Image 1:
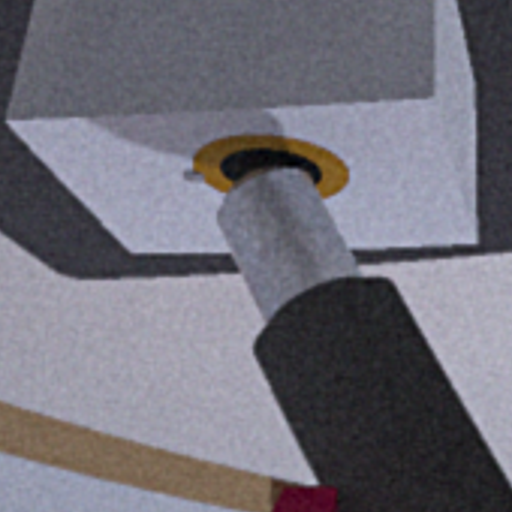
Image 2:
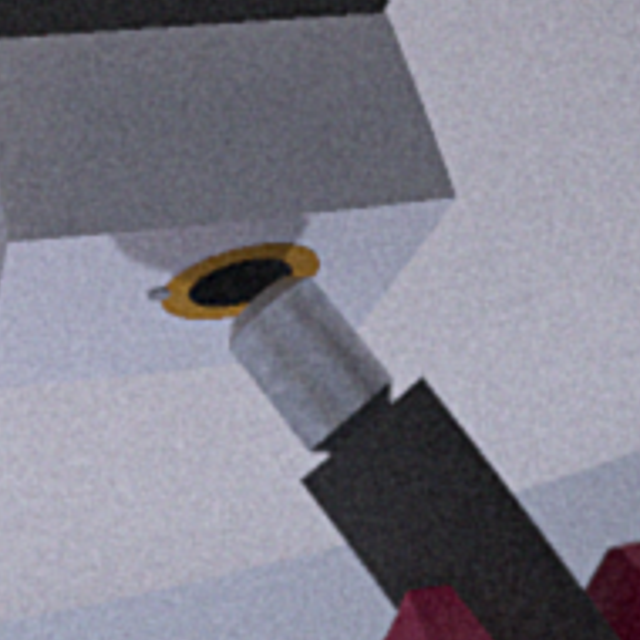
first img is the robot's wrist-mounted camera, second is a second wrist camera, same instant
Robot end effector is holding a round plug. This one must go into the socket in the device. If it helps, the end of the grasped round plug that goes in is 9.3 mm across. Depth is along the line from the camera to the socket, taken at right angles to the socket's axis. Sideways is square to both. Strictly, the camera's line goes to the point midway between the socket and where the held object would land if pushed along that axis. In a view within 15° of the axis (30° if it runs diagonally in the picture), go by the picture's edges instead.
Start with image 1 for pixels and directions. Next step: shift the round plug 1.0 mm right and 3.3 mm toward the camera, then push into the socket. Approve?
No. That move goes the wrong way. Tilt the round plug's tail end 27.5° left and 7.6° away from the camera, pivoting on its tip. Shift the round plug 1.0 mm right and 3.3 mm away from the camera. Then push it straight in.
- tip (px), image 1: (258, 188)
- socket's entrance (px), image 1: (270, 171)
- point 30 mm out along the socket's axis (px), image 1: (247, 492)
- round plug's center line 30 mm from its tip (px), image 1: (415, 487)
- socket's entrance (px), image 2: (240, 283)
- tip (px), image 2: (260, 301)
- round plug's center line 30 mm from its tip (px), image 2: (473, 577)
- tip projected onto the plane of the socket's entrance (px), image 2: (251, 265)
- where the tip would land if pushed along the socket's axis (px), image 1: (261, 154)
